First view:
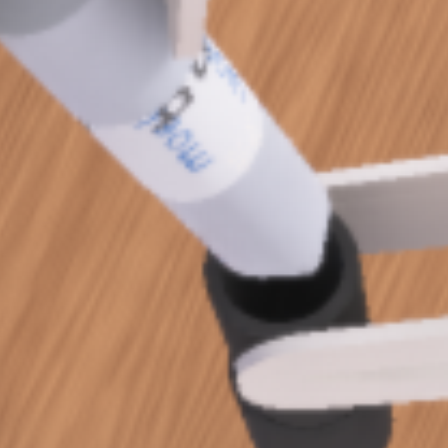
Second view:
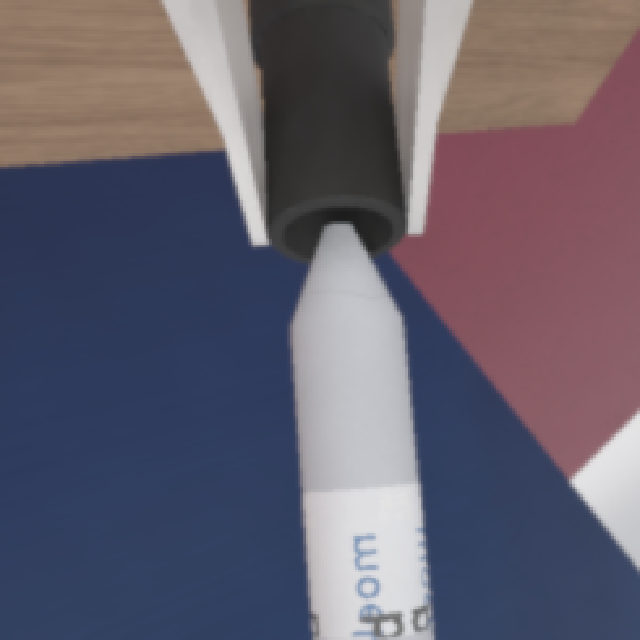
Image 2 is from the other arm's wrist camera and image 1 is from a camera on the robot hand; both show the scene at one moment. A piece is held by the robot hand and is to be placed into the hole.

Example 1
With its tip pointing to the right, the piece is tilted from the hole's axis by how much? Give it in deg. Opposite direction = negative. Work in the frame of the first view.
+14.1
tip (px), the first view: (306, 260)
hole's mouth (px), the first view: (280, 265)
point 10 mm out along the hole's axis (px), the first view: (271, 229)
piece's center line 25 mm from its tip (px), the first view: (231, 175)
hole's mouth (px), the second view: (338, 234)
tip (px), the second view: (338, 227)
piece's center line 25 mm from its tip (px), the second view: (353, 410)
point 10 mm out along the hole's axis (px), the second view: (343, 299)
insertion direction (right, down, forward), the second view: [-0.07, -0.91, 0.41]
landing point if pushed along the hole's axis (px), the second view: (337, 223)
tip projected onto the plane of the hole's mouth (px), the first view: (306, 262)
